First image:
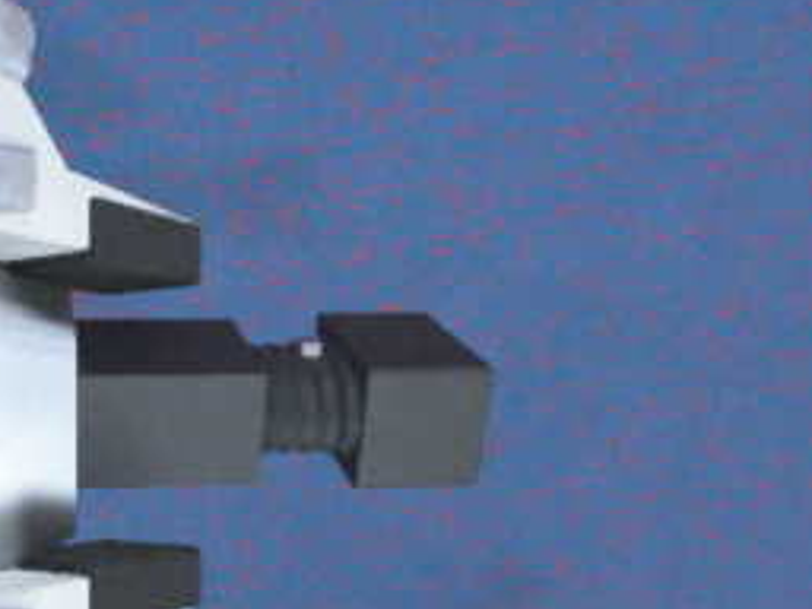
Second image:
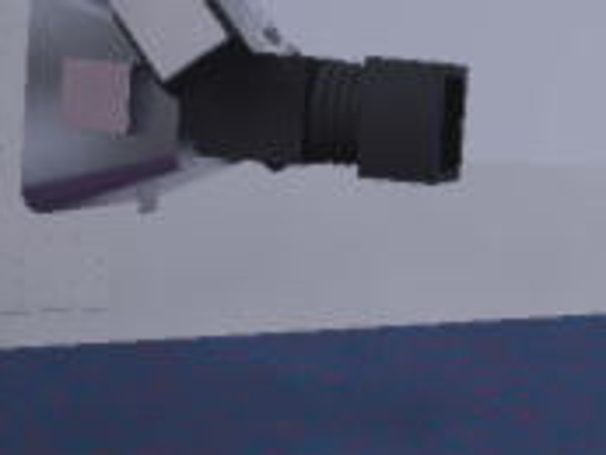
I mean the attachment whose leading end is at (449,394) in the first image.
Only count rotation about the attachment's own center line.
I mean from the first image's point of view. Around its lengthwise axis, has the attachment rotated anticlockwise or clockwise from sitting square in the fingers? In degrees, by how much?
Clockwise, 23°
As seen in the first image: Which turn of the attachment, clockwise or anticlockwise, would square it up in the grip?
Anticlockwise
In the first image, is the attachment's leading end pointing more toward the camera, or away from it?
Away
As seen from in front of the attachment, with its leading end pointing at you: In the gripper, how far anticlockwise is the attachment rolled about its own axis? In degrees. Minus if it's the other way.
23
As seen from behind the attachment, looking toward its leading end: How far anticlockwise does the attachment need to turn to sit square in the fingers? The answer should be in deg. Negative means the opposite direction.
23
